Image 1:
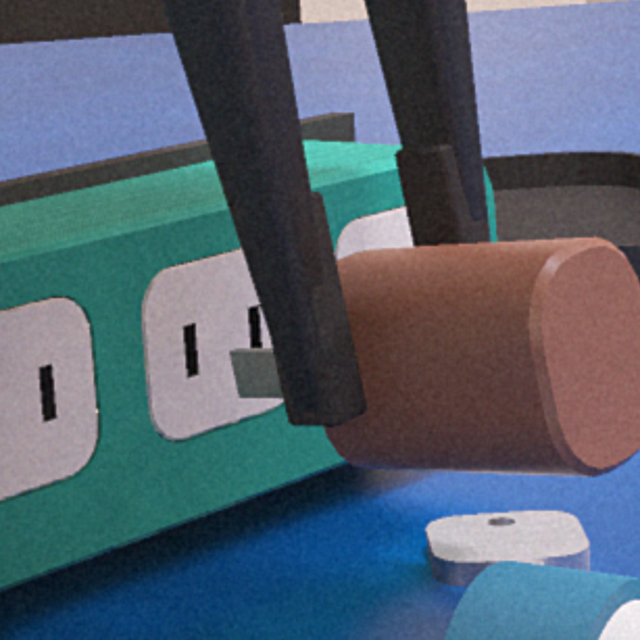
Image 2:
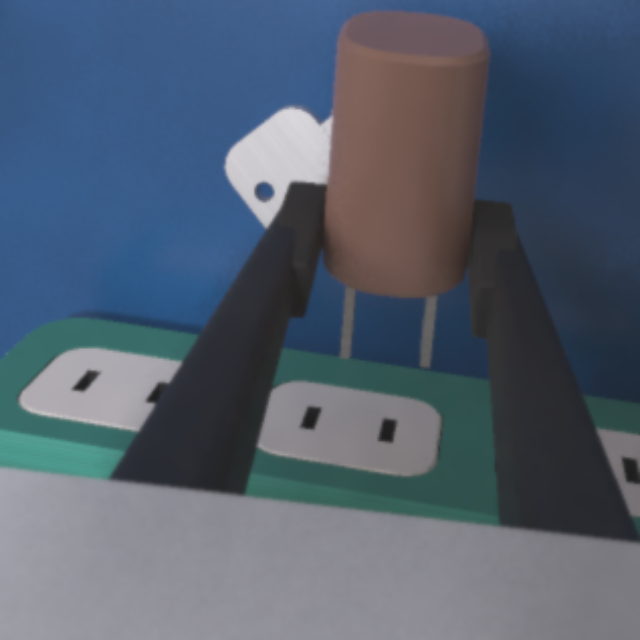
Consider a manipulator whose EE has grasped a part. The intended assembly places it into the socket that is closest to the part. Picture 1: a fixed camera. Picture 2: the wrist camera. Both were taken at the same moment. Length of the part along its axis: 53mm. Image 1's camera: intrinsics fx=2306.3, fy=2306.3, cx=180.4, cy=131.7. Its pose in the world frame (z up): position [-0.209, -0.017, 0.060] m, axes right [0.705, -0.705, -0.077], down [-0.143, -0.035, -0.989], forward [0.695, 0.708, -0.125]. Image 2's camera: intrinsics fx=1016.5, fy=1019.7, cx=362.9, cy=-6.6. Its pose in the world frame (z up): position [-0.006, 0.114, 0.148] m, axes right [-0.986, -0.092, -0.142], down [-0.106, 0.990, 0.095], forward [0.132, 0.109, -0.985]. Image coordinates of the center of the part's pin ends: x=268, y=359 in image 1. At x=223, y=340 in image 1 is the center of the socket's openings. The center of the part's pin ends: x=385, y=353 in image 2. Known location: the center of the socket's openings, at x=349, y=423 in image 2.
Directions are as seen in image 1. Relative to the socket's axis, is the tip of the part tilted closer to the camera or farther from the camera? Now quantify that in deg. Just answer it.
2° farther

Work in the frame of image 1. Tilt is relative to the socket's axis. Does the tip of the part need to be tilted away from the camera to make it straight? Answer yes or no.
no

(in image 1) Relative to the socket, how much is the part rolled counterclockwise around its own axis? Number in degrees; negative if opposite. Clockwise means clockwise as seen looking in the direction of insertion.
5

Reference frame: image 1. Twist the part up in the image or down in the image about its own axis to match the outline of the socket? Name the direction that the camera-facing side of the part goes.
Up

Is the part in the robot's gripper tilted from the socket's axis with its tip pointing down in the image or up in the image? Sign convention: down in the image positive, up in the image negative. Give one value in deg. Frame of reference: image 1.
6

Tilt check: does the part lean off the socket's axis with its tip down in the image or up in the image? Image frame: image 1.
Down

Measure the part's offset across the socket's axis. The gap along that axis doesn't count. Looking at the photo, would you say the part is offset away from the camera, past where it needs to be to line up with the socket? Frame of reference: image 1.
No

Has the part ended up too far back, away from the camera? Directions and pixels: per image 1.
No
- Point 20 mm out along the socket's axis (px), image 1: x=333, y=356
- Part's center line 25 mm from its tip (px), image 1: x=413, y=357
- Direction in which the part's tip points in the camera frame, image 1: [-0.69, 0.08, 0.72]
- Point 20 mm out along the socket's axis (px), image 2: x=360, y=306
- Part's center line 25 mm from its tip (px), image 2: x=398, y=208
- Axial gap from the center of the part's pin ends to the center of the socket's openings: 12.8 mm
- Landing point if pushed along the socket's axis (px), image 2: x=378, y=428
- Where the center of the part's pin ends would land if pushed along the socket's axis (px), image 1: x=199, y=349

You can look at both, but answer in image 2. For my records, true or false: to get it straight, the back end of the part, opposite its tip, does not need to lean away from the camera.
False
